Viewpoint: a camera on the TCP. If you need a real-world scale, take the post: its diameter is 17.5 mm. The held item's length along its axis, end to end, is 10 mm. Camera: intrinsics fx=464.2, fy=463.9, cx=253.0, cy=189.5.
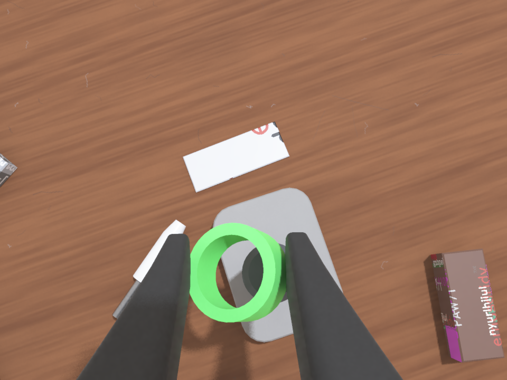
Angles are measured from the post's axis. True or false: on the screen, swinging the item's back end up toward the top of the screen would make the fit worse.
True
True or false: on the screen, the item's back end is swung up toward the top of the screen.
True
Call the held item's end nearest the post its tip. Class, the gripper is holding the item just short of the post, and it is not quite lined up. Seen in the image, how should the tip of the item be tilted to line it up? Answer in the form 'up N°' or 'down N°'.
up 4°
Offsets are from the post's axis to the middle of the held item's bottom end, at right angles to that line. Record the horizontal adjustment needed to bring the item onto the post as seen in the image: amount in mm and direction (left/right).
7.0 mm right
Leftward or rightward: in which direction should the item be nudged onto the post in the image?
Rightward
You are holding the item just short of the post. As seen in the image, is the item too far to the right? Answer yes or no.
No
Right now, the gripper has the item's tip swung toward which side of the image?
Right
